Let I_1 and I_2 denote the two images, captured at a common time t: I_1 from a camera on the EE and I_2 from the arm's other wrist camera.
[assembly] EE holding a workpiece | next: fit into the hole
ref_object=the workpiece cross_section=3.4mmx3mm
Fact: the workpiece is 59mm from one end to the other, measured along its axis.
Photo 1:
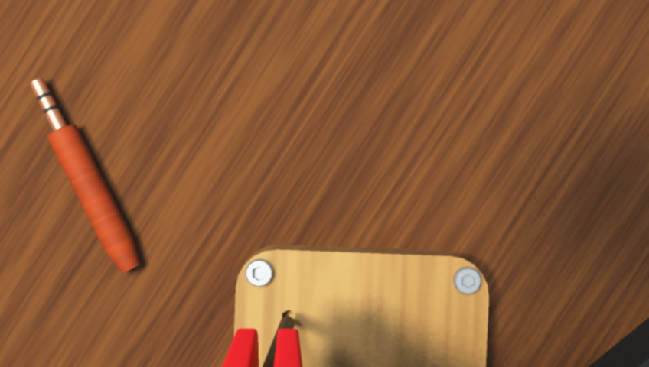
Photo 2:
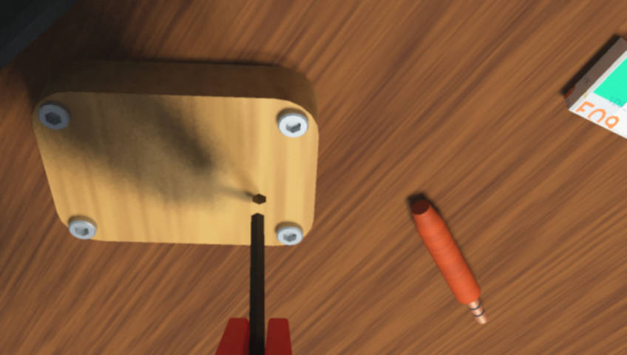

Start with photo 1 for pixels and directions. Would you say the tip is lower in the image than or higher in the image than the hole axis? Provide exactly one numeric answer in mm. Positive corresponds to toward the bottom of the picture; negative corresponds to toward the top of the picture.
0.0
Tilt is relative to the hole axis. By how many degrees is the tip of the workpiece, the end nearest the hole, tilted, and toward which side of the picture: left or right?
3.1° to the right
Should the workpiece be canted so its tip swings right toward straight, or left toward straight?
Left
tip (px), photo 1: (287, 322)
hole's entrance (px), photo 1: (288, 317)
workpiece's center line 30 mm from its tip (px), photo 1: (273, 362)
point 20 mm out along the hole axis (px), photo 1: (285, 336)
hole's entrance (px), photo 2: (259, 199)
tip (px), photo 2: (257, 217)
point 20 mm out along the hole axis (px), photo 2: (254, 266)
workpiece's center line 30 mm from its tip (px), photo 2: (257, 324)
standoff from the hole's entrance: 5.8 mm
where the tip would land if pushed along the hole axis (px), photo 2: (259, 199)
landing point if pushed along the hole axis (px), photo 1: (288, 317)
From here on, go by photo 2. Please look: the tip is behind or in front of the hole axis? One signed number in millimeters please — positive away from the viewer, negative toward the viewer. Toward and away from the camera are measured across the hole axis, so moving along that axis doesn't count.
0.0
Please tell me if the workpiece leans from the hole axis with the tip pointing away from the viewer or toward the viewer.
away
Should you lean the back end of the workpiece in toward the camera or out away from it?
away
